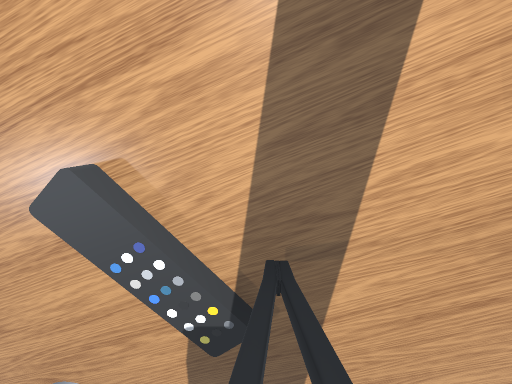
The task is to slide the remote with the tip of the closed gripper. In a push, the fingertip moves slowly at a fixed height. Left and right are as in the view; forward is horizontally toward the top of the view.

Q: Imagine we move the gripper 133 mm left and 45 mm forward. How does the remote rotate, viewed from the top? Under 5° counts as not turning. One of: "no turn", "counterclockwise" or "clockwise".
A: counterclockwise

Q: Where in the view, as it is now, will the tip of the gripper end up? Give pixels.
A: (56, 200)

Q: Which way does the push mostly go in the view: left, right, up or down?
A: left

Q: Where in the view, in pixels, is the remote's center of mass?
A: (159, 269)

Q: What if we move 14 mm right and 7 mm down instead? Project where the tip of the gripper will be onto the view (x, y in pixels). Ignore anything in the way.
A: (296, 260)

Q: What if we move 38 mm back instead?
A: (274, 312)
